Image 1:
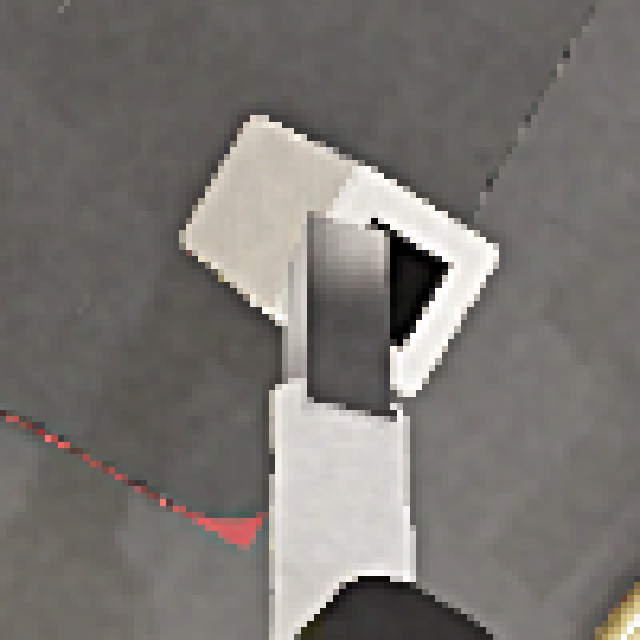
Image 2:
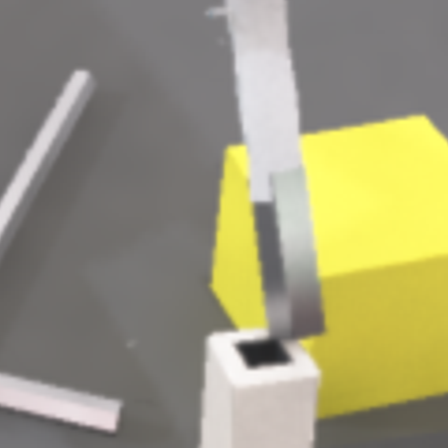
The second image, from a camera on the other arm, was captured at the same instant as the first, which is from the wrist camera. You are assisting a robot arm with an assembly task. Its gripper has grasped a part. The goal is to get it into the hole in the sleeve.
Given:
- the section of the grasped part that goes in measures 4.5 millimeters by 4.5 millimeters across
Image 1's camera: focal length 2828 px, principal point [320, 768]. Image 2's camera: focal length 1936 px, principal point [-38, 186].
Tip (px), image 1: [334, 254]

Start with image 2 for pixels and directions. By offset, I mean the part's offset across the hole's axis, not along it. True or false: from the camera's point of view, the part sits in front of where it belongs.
False
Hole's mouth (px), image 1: [387, 284]

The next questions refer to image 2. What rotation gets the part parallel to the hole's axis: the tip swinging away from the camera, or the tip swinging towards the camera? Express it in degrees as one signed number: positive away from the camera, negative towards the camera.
23

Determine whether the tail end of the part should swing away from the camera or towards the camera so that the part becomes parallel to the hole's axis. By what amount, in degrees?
23° towards

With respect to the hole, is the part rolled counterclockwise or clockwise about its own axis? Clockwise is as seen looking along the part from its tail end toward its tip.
Counterclockwise
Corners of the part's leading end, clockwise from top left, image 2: [268, 338], [301, 330], [326, 334], [293, 342]
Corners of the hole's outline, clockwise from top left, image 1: [373, 220], [448, 267], [401, 346], [325, 301]
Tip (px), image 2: [297, 336]
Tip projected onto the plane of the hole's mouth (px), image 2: [296, 347]
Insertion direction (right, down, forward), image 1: [-0.21, -0.31, 0.93]
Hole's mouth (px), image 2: [263, 352]
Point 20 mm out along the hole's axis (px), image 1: [482, 343]

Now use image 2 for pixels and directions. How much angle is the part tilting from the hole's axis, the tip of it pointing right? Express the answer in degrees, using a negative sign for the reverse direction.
12

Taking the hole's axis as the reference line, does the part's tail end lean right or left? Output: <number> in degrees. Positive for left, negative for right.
12
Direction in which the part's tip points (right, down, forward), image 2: [0.14, 0.99, 0.09]
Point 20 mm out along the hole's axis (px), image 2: [276, 194]
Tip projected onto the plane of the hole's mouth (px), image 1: [328, 251]
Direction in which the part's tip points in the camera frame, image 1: [-0.01, -0.66, 0.75]
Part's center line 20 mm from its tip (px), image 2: [274, 155]

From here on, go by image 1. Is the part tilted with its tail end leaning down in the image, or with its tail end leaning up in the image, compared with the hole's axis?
Down

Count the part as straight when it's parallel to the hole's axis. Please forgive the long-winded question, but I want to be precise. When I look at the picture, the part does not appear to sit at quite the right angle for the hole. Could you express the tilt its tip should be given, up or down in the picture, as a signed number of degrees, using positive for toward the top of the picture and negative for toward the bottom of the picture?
-23°
